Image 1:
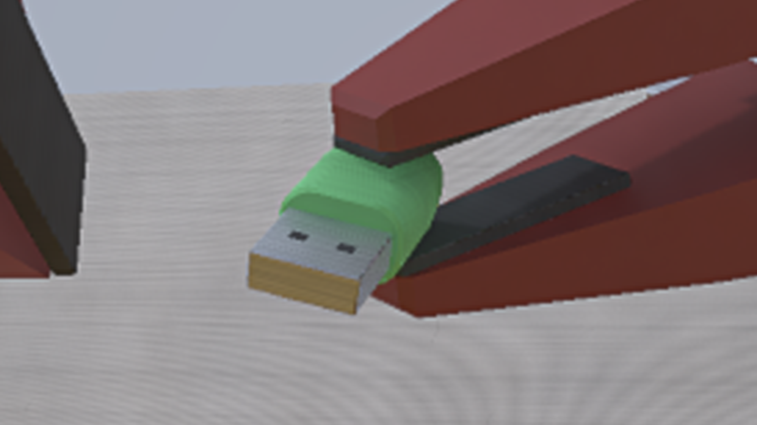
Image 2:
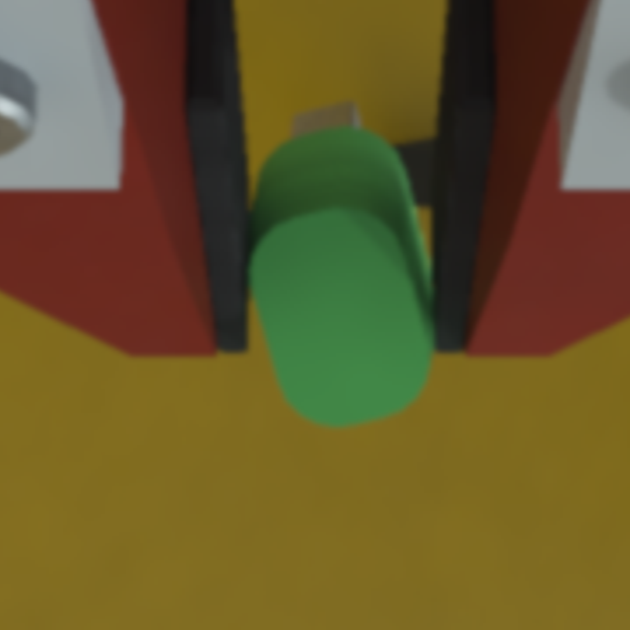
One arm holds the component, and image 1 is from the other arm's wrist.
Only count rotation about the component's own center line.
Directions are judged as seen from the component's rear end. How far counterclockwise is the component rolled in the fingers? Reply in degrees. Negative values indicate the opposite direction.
15
